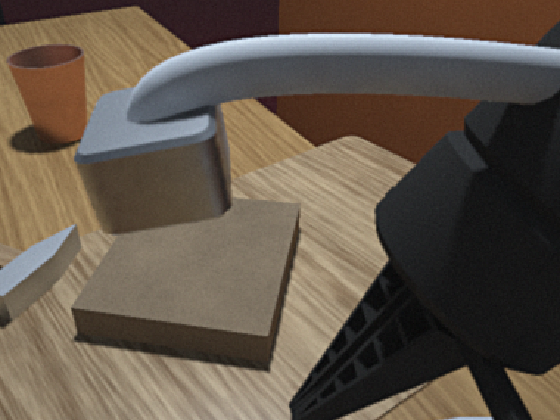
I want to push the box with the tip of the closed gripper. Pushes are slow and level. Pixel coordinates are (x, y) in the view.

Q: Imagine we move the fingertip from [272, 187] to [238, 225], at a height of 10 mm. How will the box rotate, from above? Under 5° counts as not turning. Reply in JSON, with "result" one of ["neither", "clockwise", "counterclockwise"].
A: {"result": "neither"}
